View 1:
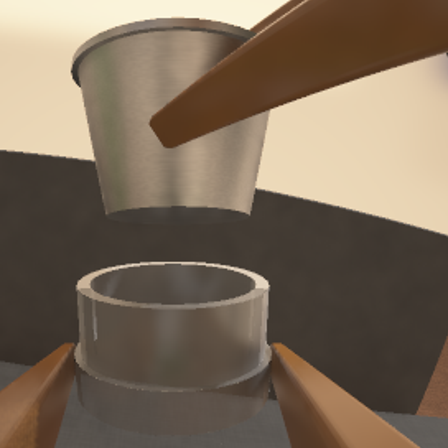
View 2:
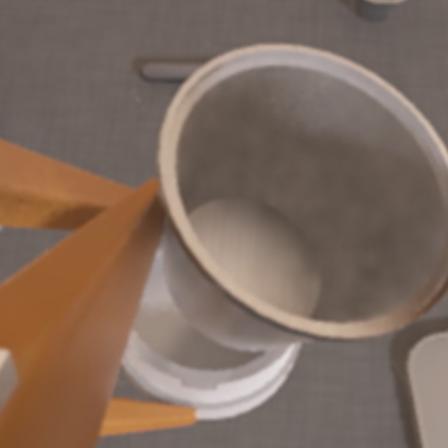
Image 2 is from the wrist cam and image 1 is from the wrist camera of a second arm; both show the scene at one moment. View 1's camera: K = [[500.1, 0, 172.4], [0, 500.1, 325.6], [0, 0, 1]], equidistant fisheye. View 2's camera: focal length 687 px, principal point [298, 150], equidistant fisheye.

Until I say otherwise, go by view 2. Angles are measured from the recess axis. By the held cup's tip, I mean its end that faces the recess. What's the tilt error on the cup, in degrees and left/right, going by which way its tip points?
14° left
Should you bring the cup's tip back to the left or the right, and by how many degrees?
The right, 14°
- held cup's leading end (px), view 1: [177, 216]
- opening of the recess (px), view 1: [172, 280]
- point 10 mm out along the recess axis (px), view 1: [172, 232]
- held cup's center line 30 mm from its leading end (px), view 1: [177, 85]
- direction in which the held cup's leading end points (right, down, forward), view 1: [0.00, 1.00, 0.09]
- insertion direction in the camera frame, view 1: [0.00, 0.95, 0.33]
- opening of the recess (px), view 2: [209, 287]
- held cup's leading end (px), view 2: [245, 269]
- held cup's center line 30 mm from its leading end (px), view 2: [313, 190]
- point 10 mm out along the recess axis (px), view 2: [211, 266]
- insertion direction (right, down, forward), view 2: [-0.15, 0.57, 0.81]
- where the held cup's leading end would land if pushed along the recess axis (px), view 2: [240, 296]
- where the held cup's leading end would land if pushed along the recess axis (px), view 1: [177, 274]
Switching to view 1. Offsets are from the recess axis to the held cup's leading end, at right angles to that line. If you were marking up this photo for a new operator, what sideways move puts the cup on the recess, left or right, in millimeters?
Left, 1 mm
